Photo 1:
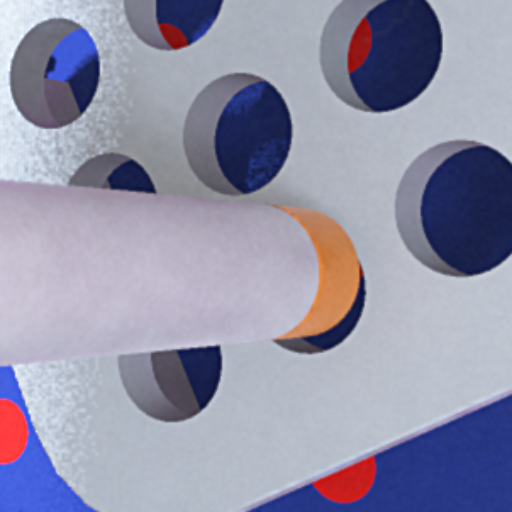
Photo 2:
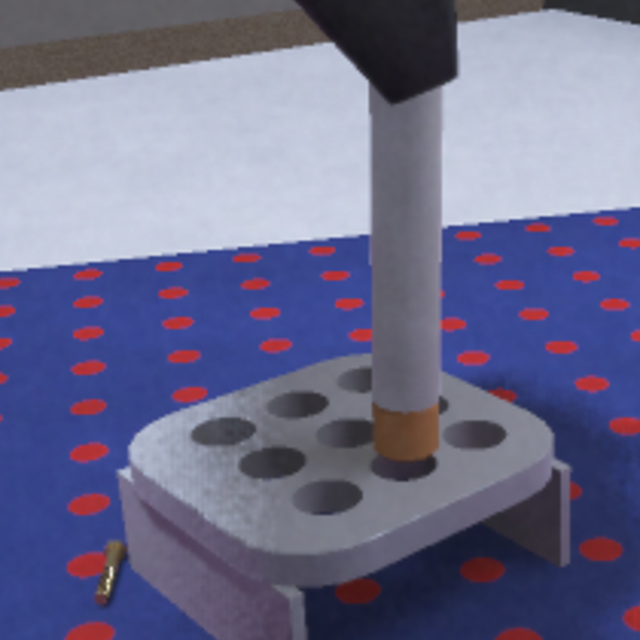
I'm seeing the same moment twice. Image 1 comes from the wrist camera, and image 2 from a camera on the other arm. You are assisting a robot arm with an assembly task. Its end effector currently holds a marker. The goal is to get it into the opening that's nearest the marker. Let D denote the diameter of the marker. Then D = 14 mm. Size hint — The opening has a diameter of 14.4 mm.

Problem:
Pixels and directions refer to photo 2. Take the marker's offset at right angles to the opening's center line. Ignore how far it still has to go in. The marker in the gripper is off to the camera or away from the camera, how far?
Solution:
Away from the camera, 2 mm.
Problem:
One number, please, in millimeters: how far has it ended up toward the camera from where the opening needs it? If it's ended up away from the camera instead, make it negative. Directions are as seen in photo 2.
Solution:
-2 mm
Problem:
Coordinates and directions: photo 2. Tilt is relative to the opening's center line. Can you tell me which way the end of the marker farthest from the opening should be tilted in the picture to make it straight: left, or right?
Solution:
Left
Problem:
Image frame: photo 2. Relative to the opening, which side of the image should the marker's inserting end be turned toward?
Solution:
Right
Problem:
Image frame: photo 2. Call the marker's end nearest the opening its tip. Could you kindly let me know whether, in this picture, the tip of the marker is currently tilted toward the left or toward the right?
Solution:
The tip is tilted toward the left.
